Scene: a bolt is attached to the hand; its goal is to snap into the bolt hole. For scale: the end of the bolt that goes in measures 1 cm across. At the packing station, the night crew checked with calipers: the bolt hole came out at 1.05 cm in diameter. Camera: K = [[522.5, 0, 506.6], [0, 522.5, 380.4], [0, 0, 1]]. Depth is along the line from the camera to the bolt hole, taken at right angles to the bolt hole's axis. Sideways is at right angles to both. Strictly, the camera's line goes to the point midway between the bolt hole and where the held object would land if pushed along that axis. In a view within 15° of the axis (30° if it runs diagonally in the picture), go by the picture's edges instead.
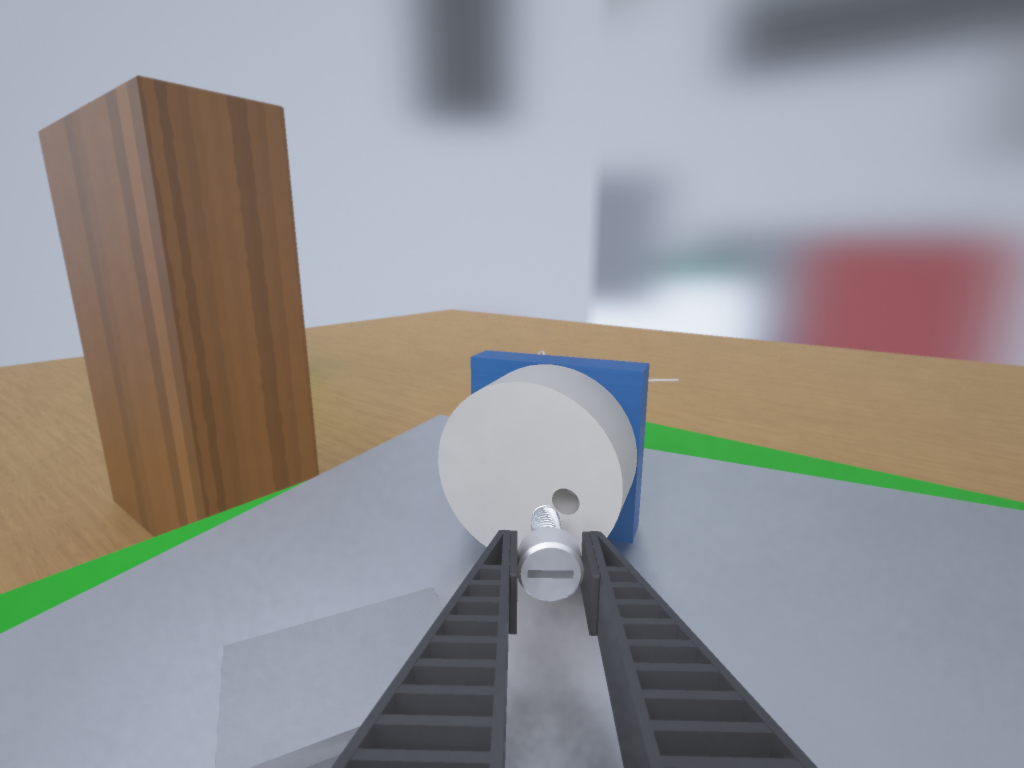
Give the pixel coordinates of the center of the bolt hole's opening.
(565, 501)
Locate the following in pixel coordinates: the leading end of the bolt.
(545, 517)
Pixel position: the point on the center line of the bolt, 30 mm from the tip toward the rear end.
(550, 568)
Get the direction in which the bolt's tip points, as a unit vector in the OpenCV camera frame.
[0.02, -0.24, 0.97]
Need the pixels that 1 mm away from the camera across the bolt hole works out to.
2.3
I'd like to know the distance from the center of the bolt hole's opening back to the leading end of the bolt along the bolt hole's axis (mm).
15.5 mm
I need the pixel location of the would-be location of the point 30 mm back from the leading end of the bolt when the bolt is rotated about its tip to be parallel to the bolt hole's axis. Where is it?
(512, 564)
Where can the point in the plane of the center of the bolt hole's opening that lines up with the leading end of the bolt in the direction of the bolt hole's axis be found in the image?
(558, 498)
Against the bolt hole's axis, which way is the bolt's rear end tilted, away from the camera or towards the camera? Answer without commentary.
towards
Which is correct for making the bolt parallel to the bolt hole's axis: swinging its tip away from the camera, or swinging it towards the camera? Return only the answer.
towards
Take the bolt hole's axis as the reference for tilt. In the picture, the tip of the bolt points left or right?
left
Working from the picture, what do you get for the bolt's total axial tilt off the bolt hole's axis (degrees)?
21°
